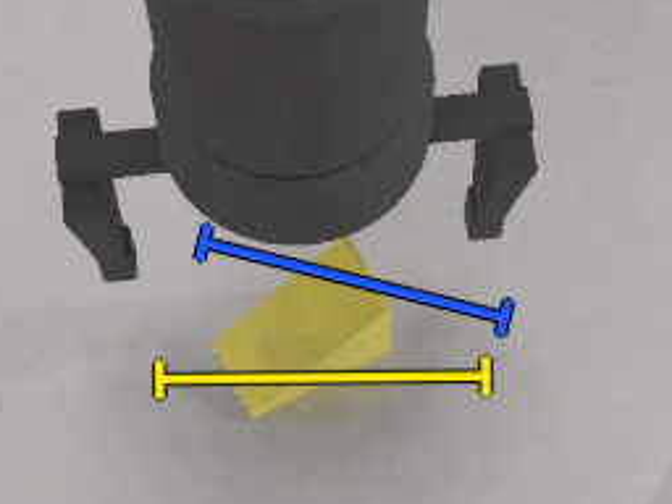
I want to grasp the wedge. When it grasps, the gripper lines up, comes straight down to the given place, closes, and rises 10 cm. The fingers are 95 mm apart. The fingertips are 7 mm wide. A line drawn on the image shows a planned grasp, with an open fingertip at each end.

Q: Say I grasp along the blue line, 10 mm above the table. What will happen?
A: It slips out as the fingers close.
